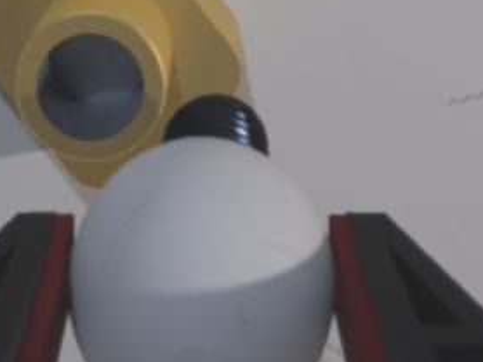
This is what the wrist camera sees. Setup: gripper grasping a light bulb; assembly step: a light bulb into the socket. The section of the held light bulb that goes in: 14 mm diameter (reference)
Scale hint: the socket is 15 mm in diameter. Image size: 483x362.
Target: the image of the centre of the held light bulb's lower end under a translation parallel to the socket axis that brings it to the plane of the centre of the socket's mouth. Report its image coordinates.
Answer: (216, 115)

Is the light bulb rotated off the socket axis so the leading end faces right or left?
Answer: right

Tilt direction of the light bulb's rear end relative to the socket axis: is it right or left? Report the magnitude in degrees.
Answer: left, 2°

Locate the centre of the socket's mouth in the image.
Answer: (90, 87)

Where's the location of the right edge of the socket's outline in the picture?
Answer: (143, 96)

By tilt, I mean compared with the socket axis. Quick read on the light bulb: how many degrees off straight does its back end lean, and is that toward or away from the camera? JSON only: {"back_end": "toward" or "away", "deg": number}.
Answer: {"back_end": "away", "deg": 3}

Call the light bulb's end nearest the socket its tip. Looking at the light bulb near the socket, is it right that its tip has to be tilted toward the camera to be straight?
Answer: No

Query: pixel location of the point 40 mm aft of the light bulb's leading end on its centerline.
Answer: (195, 338)

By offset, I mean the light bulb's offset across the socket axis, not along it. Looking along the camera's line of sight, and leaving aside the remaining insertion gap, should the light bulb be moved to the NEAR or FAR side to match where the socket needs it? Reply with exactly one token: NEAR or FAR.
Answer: NEAR

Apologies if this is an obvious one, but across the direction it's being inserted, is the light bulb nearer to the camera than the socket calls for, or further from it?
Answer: further

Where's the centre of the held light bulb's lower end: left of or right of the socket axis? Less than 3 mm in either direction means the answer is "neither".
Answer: right

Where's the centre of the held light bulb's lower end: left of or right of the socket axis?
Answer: right

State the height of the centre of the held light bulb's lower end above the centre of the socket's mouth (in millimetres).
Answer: 9.3 mm

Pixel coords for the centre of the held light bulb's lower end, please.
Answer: (216, 143)
